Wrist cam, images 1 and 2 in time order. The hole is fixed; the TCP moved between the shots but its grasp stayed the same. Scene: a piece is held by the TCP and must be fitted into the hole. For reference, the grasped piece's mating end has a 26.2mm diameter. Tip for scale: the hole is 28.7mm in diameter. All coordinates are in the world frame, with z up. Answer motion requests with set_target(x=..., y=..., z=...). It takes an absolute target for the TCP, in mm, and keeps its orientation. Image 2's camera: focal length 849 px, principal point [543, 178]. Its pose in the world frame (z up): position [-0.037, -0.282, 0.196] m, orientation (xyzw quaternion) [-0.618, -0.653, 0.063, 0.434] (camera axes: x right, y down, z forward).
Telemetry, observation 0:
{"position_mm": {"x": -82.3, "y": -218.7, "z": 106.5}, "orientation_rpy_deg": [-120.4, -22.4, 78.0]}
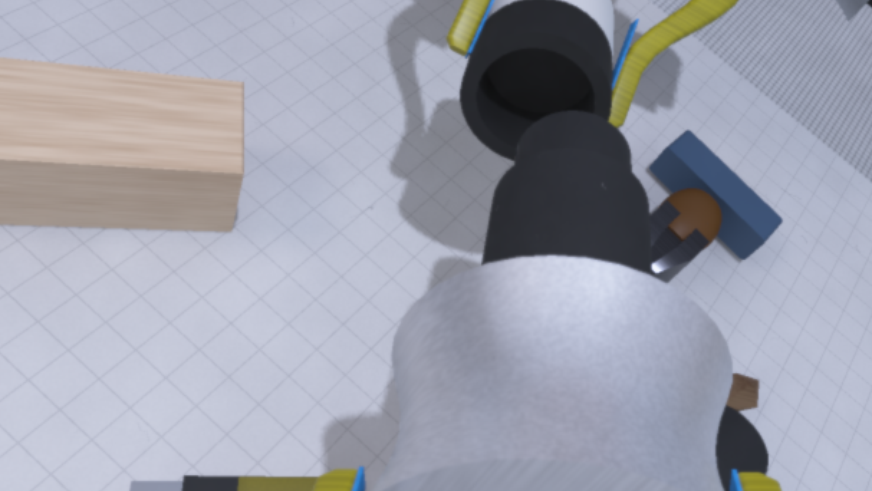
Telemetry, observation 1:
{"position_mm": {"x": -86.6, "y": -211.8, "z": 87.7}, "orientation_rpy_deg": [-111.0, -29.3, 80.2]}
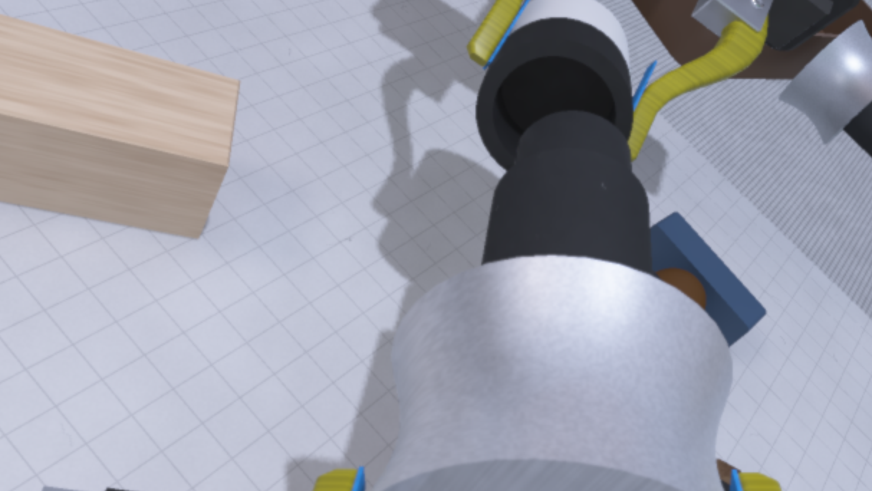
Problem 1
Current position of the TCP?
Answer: {"x": -86.6, "y": -211.8, "z": 87.7}
